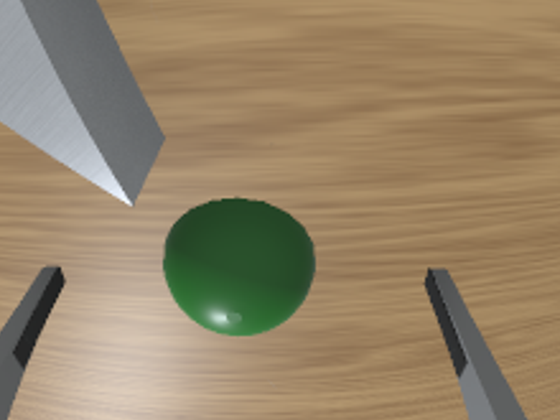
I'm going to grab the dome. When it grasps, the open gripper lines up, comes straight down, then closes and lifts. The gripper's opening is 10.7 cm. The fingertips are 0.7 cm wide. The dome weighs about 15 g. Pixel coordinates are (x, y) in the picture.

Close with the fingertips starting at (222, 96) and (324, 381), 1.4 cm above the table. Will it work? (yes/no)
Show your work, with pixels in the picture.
Way in: clear.
The fingers overlap it by 0.6 cm from their tips.
They meet a corner or a slope.
That's too steep for friction to hold.
Answer: no
